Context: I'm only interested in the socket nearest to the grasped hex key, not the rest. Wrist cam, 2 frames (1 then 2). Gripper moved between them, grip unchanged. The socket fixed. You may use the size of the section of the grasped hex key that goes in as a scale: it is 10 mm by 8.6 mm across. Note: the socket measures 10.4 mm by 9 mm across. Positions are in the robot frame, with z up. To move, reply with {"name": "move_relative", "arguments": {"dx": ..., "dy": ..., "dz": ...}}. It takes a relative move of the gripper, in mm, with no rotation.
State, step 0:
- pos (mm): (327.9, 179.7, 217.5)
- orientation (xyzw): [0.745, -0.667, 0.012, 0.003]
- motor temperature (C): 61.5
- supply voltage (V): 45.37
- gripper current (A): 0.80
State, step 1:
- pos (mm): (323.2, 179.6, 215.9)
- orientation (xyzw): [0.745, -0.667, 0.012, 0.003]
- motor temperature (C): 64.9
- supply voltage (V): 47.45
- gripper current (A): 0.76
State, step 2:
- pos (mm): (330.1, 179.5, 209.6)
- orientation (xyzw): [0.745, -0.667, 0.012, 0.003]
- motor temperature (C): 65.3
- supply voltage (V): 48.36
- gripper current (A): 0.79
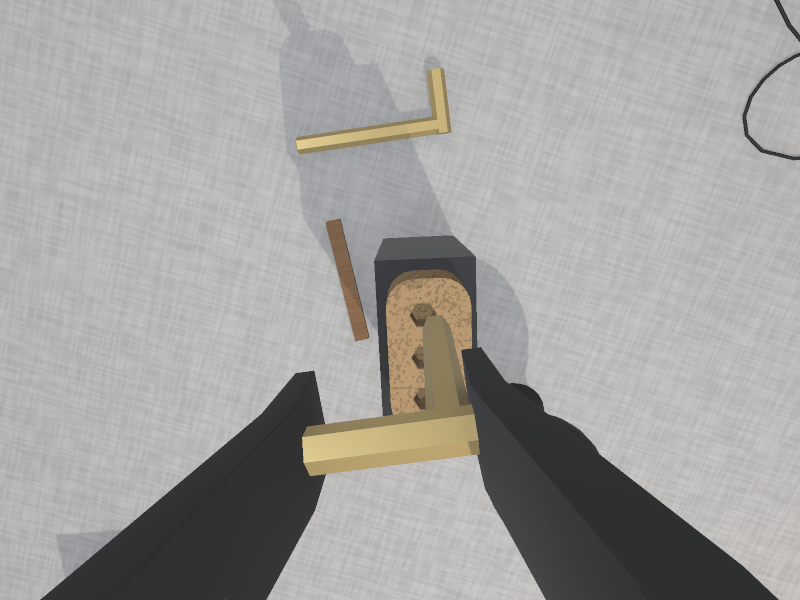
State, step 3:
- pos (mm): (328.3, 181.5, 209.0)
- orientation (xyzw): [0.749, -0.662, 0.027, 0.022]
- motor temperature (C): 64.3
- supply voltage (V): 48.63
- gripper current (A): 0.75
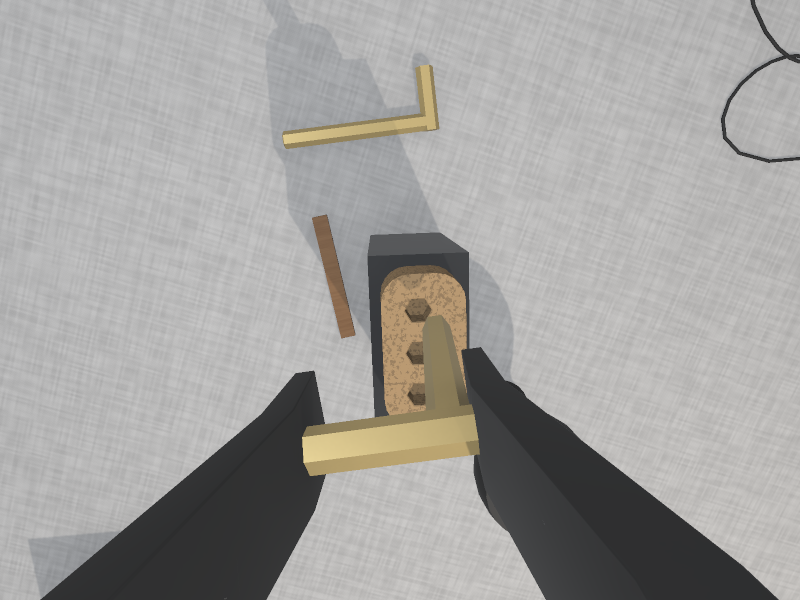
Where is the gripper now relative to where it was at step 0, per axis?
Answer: (0.4, 1.8, -8.5)

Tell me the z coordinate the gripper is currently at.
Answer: 209.0 mm

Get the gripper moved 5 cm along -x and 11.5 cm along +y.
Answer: {"name": "move_relative", "arguments": {"dx": -50.0, "dy": 115.0, "dz": 0.0}}
